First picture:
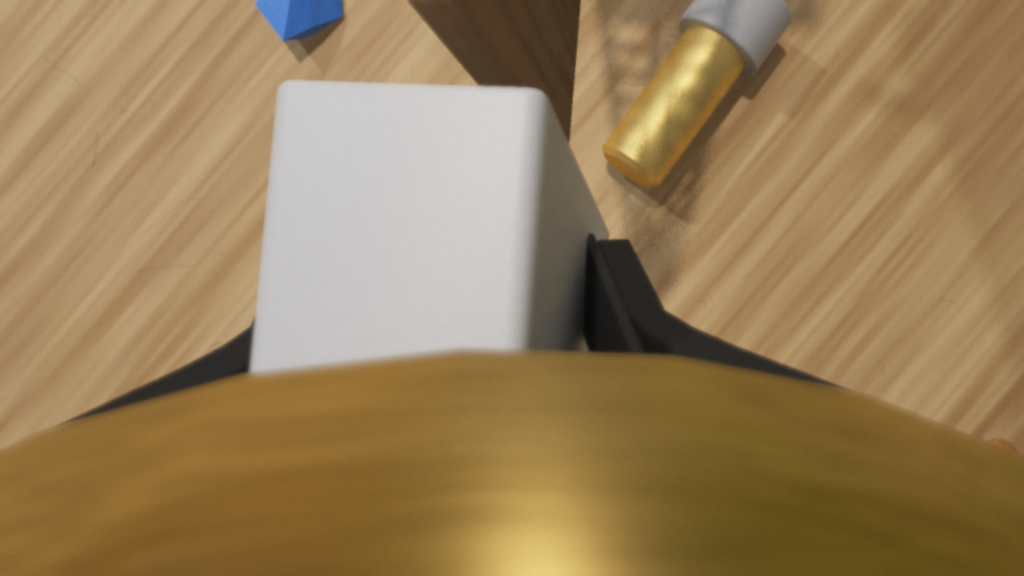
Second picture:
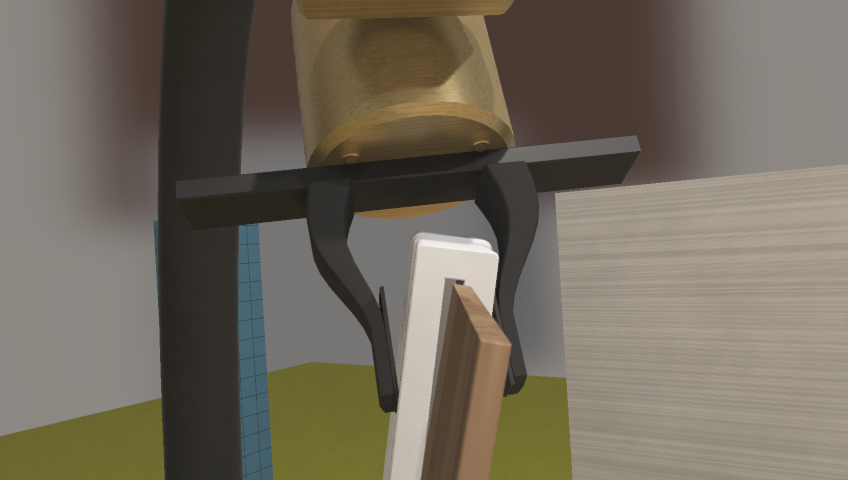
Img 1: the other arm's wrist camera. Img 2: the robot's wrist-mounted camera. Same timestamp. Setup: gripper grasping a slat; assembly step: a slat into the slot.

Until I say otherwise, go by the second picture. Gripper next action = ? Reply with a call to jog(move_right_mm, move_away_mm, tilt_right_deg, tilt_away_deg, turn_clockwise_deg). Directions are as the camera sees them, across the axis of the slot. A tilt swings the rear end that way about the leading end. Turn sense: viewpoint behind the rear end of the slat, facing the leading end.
jog(0.1, 0.1, 0, 0, -3)
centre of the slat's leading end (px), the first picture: (510, 104)
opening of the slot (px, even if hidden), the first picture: (502, 183)
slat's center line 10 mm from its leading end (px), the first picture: (518, 10)
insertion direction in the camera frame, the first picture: [-0.08, 1.00, -0.05]
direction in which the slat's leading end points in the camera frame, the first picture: [-0.08, 1.00, -0.05]
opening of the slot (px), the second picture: (439, 405)
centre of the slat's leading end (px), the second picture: (440, 415)
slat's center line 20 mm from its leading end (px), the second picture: (443, 447)
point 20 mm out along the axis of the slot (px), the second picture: (442, 433)
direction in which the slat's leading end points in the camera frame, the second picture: [-0.01, -0.04, 1.00]
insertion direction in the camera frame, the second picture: [-0.01, -0.04, 1.00]
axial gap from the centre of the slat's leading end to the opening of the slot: 8 mm
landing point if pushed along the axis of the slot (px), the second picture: (438, 404)
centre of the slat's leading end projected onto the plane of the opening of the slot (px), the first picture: (503, 182)
